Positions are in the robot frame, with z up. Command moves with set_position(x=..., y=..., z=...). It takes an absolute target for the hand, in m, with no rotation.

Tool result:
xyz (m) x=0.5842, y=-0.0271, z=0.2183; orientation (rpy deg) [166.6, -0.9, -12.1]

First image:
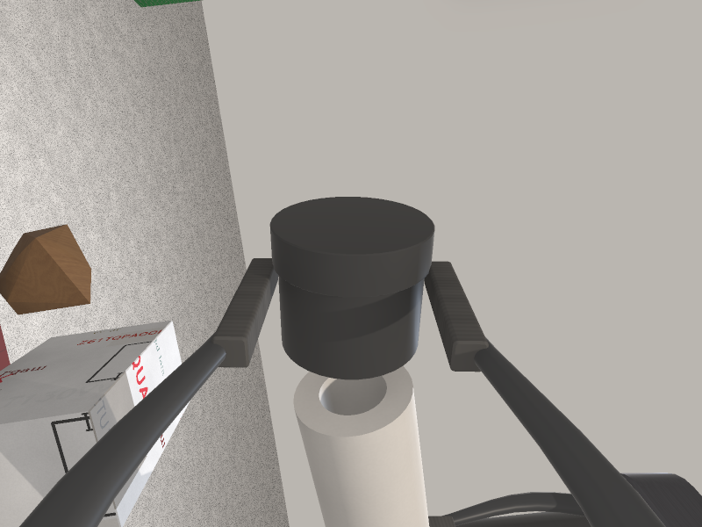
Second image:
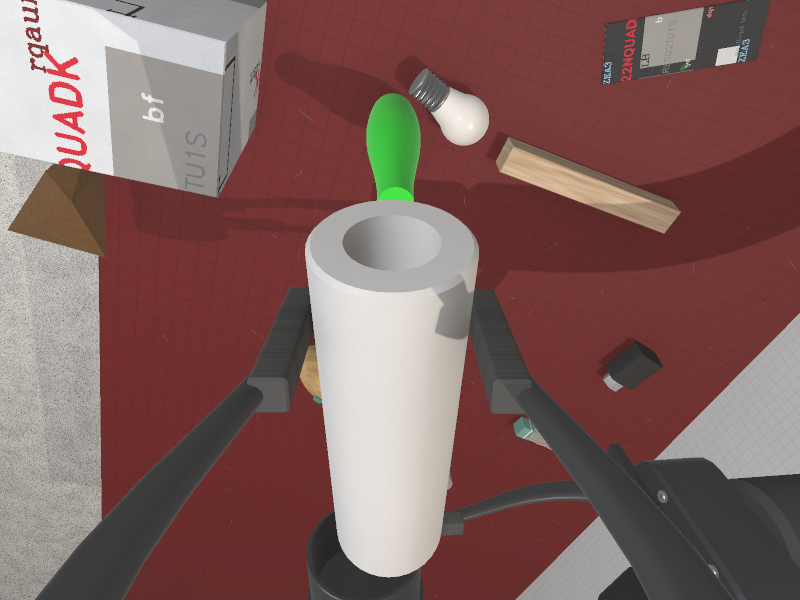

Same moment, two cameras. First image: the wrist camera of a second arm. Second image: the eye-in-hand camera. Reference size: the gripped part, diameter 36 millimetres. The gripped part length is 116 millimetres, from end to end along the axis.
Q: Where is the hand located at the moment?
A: x=0.5842, y=-0.0271, z=0.2183
